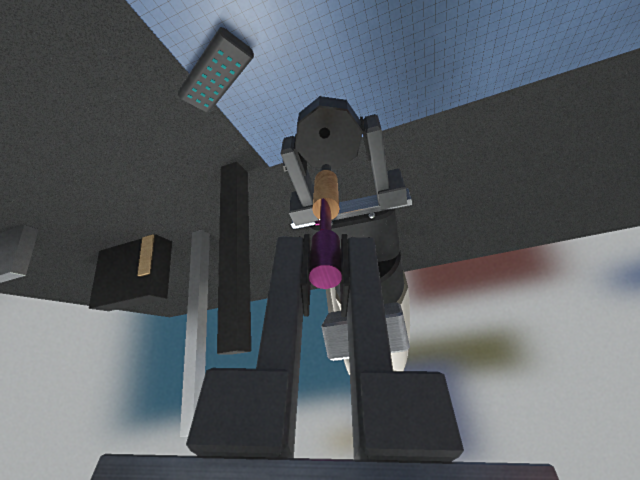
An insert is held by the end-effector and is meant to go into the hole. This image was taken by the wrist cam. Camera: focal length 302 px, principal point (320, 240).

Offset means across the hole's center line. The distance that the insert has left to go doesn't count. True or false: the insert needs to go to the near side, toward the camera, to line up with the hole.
True

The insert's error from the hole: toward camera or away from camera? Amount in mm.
Away from camera, 12 mm.

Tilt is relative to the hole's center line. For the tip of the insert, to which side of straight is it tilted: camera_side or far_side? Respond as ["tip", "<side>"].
["tip", "far_side"]

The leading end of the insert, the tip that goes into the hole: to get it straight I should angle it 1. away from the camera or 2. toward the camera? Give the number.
2
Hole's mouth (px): (324, 133)
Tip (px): (326, 169)
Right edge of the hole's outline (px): (330, 133)
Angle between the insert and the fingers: 9°
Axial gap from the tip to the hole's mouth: 22 mm
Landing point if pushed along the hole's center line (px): (326, 151)
